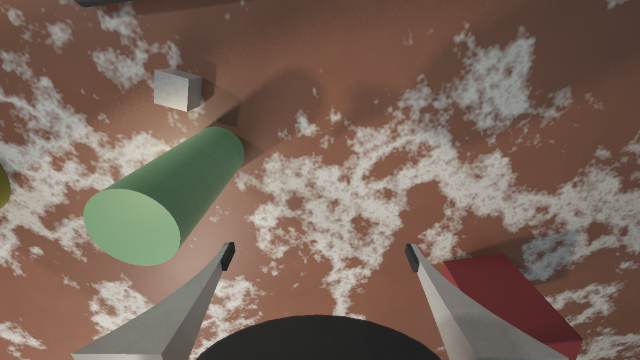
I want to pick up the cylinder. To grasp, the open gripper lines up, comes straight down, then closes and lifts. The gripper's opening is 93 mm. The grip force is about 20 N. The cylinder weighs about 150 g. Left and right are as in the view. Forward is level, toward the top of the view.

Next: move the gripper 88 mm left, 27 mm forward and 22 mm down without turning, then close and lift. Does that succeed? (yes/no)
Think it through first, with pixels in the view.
Open fingertips: (90, 182) and (249, 184)
Their height above the table: 77 mm
Way in: clear.
The fingers overlap it by 36 mm from their tips.
Width at the pads: 42 mm
Once gripped, the pads press on it about 10° from head-on.
Weight: about 150 g
Center of mass: (188, 179), 7 mm horizontally from the middle of where it's gripped
The pads can hold that.
Answer: yes
